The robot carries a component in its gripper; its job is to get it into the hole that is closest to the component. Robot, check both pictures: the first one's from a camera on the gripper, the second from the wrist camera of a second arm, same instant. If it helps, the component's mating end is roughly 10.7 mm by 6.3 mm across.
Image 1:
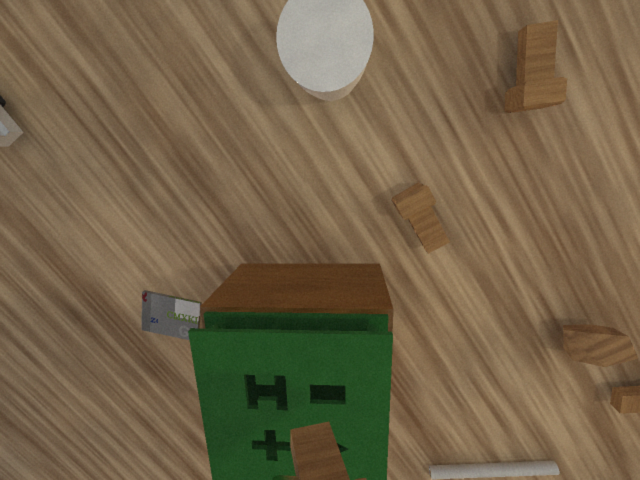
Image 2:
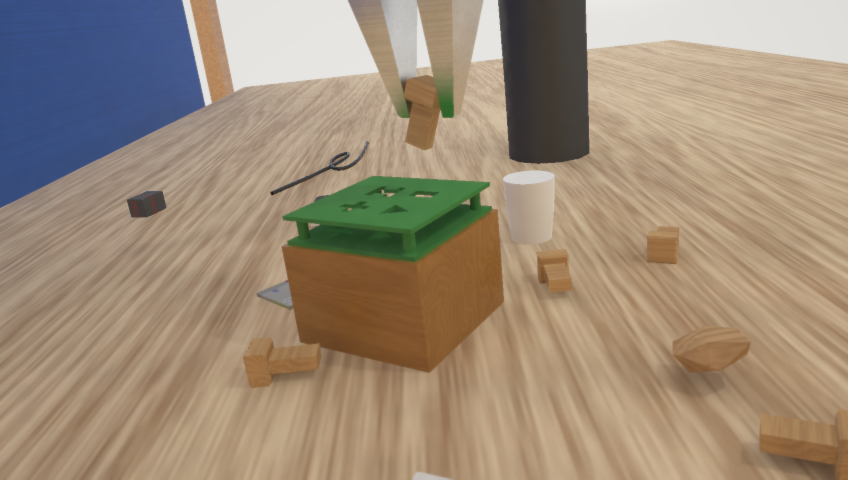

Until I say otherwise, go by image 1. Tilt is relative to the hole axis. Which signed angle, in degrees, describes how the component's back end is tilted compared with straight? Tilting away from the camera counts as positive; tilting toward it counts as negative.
-3.6°
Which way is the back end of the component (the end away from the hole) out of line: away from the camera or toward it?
Toward it
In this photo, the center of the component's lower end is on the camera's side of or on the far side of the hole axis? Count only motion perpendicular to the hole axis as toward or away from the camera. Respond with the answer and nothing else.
Camera's side
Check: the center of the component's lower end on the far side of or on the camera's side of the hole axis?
Camera's side
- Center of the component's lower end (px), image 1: (310, 435)
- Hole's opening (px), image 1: (327, 394)
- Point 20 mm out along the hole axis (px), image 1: (323, 447)
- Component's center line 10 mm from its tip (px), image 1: (319, 468)
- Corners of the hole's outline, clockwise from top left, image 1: (309, 384), (345, 385), (345, 404), (309, 403)
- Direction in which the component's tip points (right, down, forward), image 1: [-0.26, -0.24, 0.93]
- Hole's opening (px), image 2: (423, 194)
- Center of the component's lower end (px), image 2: (418, 145)
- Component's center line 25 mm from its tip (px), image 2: (429, 90)
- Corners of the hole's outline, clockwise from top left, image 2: (407, 195), (417, 190), (439, 192), (430, 197)
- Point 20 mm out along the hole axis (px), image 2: (418, 150)
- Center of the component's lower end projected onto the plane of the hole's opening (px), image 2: (423, 190)
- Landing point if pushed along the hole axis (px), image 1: (317, 381)
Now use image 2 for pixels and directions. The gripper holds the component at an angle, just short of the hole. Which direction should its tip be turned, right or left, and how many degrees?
Right, 16.6 degrees
